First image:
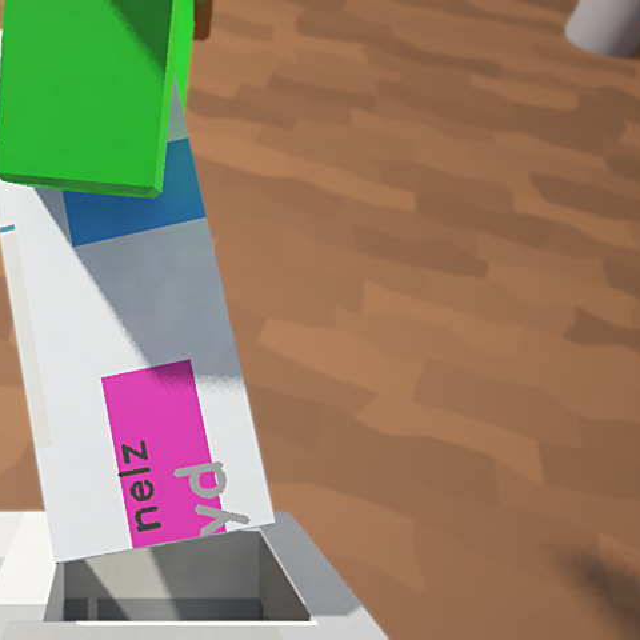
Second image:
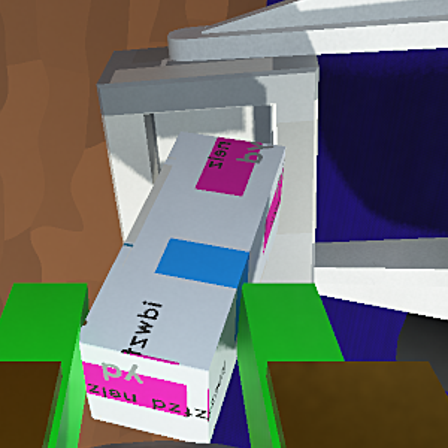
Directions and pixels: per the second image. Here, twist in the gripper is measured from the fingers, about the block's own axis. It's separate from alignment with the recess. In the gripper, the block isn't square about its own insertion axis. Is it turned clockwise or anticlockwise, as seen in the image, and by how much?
anticlockwise, 3°
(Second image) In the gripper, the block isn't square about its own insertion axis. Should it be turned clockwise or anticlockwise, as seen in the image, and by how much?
clockwise, 3°
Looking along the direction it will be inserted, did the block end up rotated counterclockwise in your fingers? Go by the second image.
Yes
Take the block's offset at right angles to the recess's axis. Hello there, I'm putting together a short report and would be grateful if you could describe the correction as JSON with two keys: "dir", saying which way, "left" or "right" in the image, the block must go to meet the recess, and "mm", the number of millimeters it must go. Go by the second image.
{"dir": "left", "mm": 5}
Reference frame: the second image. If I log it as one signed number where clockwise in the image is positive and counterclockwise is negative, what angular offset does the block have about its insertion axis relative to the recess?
6°
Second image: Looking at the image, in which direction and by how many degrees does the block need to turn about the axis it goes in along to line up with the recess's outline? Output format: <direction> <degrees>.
counterclockwise 6
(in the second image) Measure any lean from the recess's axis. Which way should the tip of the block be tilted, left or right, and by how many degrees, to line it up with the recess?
Left, 11 degrees
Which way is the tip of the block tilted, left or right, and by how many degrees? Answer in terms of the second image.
Right, 11 degrees
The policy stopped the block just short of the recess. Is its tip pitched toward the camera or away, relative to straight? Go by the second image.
Its tip is pitched toward the camera.
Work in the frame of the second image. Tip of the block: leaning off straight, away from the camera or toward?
Toward
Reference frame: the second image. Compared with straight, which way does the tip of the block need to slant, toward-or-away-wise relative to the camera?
Away from the camera
